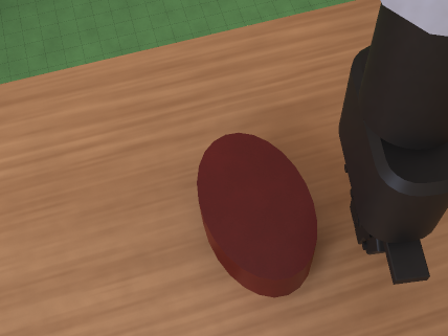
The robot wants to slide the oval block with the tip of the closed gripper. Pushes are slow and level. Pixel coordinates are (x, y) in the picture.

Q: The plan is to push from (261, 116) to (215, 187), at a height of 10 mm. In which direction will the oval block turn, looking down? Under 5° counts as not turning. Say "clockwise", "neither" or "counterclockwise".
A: counterclockwise
